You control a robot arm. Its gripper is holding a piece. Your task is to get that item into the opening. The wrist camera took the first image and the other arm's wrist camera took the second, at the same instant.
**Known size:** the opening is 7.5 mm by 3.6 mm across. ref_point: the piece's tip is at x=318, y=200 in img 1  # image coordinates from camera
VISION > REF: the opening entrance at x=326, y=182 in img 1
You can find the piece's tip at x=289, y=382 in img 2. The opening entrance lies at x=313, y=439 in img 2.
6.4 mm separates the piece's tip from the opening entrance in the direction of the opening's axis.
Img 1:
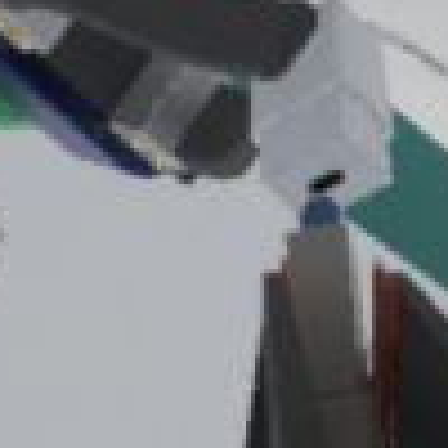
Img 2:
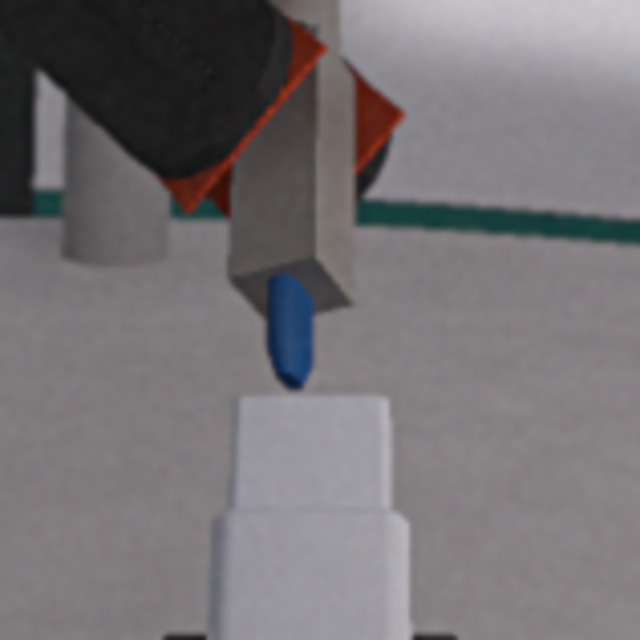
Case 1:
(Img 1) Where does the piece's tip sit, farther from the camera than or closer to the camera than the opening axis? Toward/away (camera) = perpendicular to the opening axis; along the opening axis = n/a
closer
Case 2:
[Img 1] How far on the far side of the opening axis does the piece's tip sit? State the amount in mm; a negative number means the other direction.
-2
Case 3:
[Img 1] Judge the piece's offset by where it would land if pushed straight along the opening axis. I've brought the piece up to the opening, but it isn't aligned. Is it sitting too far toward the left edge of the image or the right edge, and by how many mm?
The left edge, 1 mm
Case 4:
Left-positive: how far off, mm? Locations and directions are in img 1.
1 mm
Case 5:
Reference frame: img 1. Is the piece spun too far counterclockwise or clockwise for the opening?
Clockwise
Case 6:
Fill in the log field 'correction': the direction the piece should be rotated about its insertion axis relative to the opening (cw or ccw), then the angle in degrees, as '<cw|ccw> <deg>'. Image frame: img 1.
ccw 23.2
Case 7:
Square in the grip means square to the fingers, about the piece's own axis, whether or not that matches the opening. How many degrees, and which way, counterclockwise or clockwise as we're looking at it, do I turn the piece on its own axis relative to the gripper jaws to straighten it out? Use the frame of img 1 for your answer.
15.6 degrees clockwise
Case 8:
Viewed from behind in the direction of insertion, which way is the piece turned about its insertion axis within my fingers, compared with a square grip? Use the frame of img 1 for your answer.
Anticlockwise
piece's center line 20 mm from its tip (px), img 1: x=324, y=290
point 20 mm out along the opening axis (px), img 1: x=332, y=267
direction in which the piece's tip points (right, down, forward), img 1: [0.00, -0.76, 0.64]
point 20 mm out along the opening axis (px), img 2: x=315, y=270
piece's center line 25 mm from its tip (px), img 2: x=294, y=184
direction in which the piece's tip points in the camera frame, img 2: [0.00, 0.94, -0.33]
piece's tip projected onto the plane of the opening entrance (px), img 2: x=288, y=439
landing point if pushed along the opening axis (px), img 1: x=317, y=174
